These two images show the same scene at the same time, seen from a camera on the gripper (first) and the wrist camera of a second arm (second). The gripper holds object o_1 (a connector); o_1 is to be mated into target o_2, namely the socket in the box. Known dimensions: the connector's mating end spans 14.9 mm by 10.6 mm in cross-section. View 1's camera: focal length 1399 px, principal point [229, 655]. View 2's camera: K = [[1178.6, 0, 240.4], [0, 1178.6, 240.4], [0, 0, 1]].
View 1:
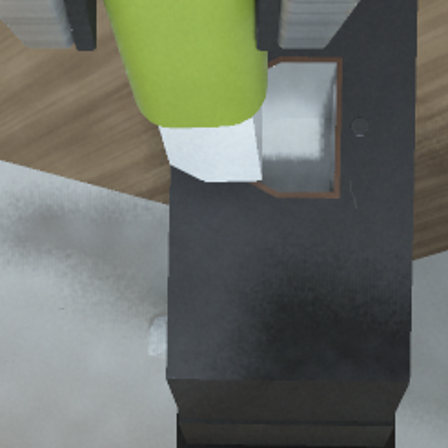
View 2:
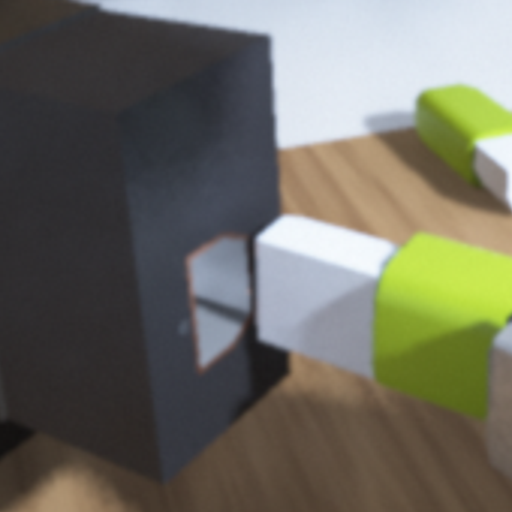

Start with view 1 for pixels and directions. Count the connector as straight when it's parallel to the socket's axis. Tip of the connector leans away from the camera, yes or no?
No

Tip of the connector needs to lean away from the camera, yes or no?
Yes

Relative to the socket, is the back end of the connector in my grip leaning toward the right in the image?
No

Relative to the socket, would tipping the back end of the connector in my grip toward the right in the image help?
Yes

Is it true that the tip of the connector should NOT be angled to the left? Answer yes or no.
no

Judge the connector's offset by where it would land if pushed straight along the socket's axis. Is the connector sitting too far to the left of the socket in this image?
Yes

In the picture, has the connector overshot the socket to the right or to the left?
It has overshot to the left.

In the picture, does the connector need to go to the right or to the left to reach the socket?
It needs to go to the right.
